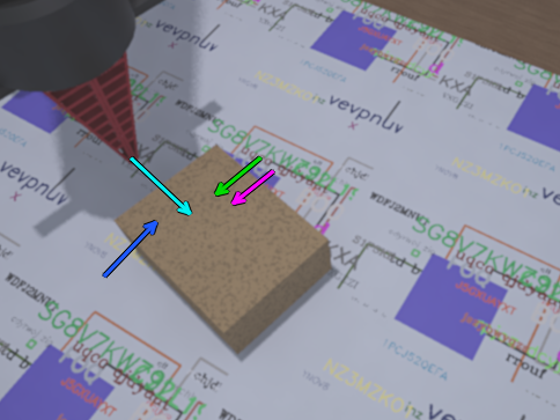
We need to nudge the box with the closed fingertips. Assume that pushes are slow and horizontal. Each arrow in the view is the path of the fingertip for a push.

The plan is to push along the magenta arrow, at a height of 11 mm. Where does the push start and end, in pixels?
From (272, 171) to (233, 202)

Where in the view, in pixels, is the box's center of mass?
(226, 245)

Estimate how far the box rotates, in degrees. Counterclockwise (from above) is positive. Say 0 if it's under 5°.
12
